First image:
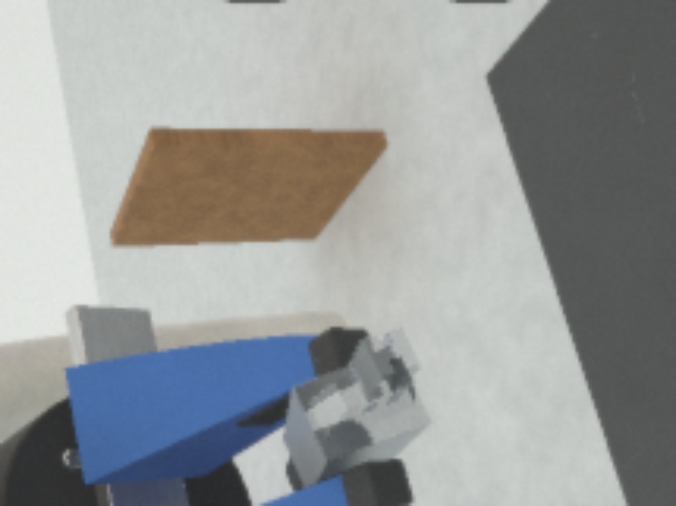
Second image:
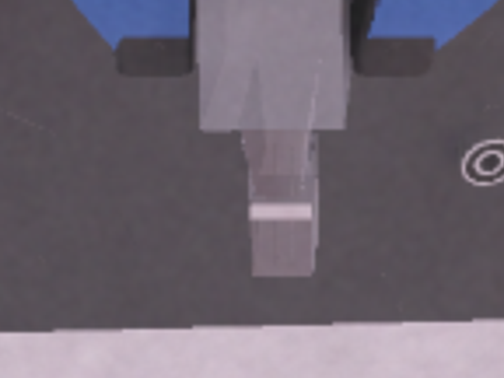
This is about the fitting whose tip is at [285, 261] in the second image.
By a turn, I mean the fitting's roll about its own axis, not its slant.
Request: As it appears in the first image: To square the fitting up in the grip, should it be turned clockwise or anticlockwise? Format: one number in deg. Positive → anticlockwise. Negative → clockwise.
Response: -9.7
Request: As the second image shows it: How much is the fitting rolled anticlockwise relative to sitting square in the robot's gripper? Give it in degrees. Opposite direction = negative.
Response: -9.7
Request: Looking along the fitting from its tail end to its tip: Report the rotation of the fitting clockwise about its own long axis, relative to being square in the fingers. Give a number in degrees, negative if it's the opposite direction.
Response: 9.7
